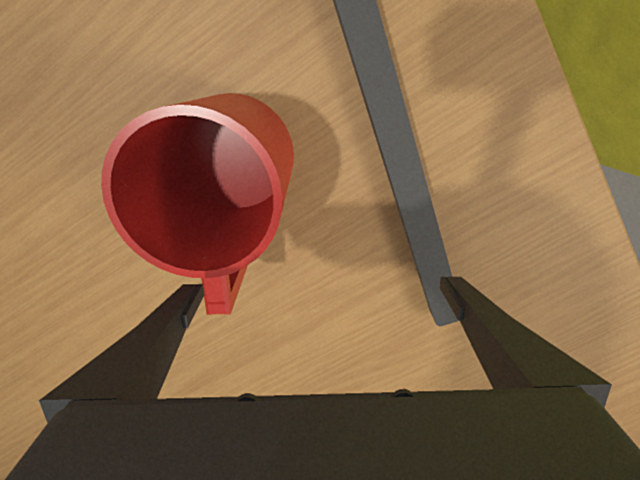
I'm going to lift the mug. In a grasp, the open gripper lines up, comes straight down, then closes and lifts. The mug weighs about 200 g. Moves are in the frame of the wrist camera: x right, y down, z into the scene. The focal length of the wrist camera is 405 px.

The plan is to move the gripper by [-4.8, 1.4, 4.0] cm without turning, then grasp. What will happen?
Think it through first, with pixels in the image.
Open fingertips: [130, 306] and [319, 301]
Their height above the table: 7.6 cm
Way in: clear.
The fingers overlap it by 0.5 cm from their tips.
Width at the pads: 1.1 cm
Once gripped, the pads press on it head-on.
Weight: about 200 g
Center of mass: [222, 181], 5.3 cm horizontally from the middle of where it's gripped
The pads can hold that.
Answer: It's held firmly, and lifts cleanly.

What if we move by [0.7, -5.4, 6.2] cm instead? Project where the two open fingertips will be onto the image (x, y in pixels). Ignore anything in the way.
[249, 176] and [419, 172]

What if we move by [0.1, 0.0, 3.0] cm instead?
[223, 281] and [422, 275]

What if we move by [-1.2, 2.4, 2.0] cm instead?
[189, 337] and [399, 331]
